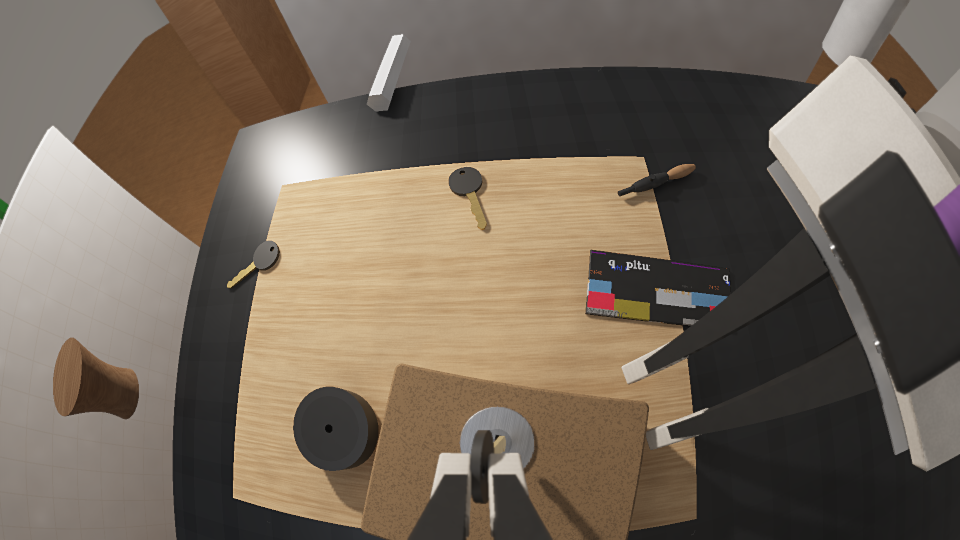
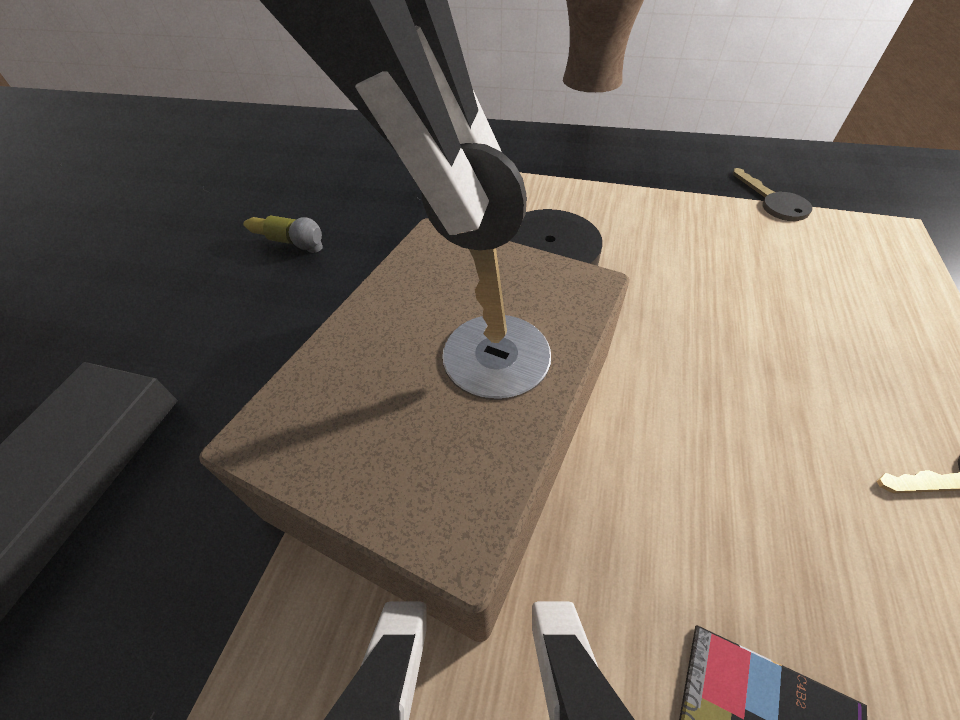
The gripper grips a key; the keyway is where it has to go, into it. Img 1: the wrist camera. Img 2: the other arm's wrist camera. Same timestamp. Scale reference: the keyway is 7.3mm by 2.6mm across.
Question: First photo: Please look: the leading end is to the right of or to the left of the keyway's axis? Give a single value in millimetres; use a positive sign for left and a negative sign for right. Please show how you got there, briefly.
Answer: Leading end at (503, 442), keyway at (497, 443)
Gap along the axis ≈ 9.0 mm
Pushed straight in, it lands at (504, 442)
Its miss has a component of 7.5 px right
Scale that way ≈ 2.37 px/mm
Offset = 7.5 / 2.37 = 3.2 mm
Answer: -3.2

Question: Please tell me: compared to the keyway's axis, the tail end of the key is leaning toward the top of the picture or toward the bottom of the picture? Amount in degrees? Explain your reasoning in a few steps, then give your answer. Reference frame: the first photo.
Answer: Leading end at (503, 442)
50 mm back along its center line: (476, 474)
If it were straight, that would be at (494, 448)
The difference has a component of 26.4 px toward the bottom of the picture
At about 3.5 px/mm, that's 26.4 / 3.5 = 7.5 mm
Its tail end leans asin(7.5 / 50) = 9° that way, so its leading end points toward the top of the picture
Answer: 9° down

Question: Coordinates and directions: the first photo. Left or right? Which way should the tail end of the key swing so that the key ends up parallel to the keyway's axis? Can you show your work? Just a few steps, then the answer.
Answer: Leading end at (503, 442)
50 mm back along its center line: (476, 474)
If it were straight, that would be at (494, 448)
The difference has a component of 18.7 px left
At about 3.65 px/mm, that's 18.7 / 3.65 = 5.1 mm
Its tail end leans asin(5.1 / 50) = 6° that way, so its leading end points right
Answer: Right

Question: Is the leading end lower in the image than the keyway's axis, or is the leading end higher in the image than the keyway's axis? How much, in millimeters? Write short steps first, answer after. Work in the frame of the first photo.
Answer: Leading end at (503, 442), keyway at (497, 443)
Gap along the axis ≈ 9.0 mm
Pushed straight in, it lands at (504, 442)
Its miss has a component of 1.3 px toward the top of the picture
Scale that way ≈ 2.3 px/mm
Offset = 1.3 / 2.3 = 0.6 mm
Answer: 0.6 mm higher

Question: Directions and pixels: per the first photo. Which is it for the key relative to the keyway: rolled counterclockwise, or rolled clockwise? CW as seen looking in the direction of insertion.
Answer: Counterclockwise

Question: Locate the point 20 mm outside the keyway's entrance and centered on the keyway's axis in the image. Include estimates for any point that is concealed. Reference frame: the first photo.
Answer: (493, 445)

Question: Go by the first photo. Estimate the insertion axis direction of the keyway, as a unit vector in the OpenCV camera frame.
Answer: [0.11, 0.40, 0.91]

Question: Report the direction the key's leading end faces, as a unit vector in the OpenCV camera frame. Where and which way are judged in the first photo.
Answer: [0.21, 0.25, 0.94]

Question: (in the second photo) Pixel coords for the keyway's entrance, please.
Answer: (496, 352)

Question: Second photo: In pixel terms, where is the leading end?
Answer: (495, 340)

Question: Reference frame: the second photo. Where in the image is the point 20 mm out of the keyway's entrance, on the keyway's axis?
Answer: (496, 303)

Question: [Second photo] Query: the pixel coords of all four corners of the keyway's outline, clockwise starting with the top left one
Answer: (487, 345), (509, 353), (506, 359), (483, 351)

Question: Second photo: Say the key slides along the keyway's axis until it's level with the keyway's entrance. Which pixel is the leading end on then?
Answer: (495, 361)
